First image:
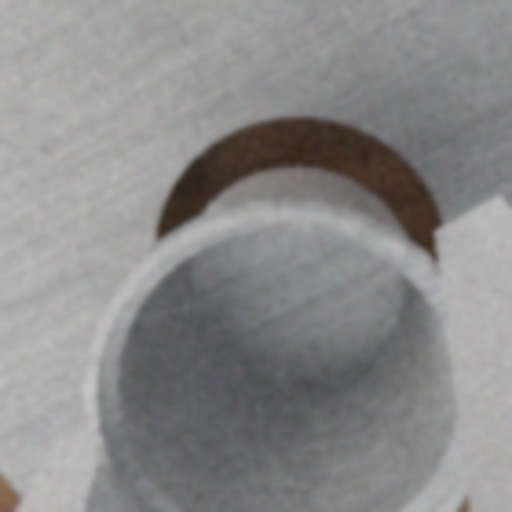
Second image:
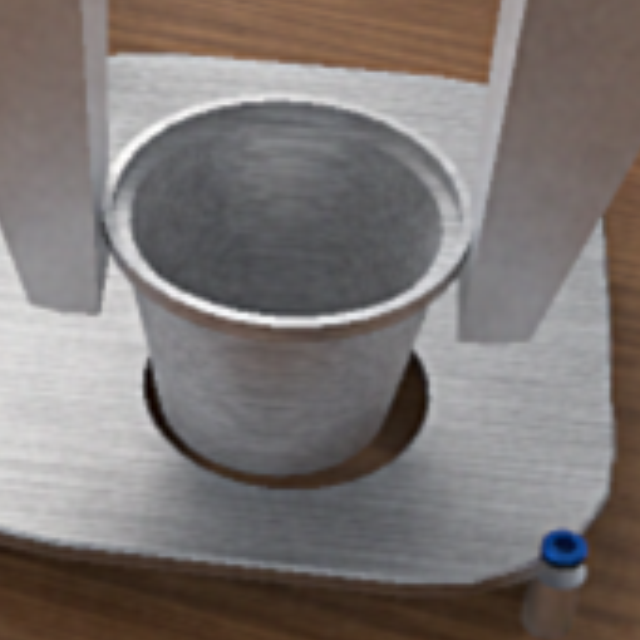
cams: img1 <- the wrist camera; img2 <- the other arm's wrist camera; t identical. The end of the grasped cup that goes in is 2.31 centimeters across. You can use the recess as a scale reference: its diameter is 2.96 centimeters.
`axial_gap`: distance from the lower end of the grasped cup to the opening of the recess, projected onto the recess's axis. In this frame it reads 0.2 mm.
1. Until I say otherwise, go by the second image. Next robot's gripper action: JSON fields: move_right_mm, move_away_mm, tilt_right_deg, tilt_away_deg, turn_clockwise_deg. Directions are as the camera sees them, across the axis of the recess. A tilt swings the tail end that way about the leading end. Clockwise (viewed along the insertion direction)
{"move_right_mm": 1.2, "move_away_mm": 1.6, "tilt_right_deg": 0, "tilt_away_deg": 0, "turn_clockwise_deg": 0}
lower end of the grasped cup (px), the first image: (298,277)
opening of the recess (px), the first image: (300,258)
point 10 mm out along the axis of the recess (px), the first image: (296,302)
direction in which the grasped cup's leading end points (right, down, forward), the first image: [0.04, -0.15, 0.99]
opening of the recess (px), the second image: (285,384)
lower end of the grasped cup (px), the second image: (273,393)
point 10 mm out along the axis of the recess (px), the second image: (291,311)
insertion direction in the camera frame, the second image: [-0.01, 0.70, 0.71]
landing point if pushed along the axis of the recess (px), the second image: (273,394)
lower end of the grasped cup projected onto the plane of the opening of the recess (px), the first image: (298,276)
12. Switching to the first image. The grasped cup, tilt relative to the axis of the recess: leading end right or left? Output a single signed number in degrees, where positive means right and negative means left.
0
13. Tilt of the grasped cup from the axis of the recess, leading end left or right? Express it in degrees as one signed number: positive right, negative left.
0
